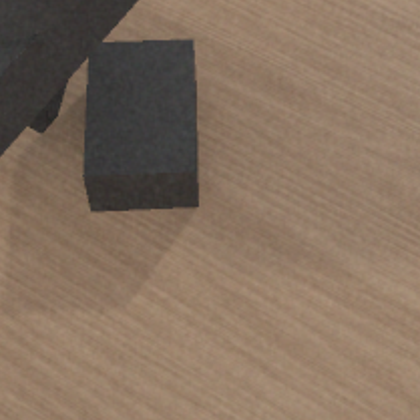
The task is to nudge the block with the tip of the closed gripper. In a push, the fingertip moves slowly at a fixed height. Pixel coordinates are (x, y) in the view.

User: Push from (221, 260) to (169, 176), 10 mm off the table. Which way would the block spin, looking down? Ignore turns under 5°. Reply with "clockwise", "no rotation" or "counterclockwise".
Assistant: no rotation
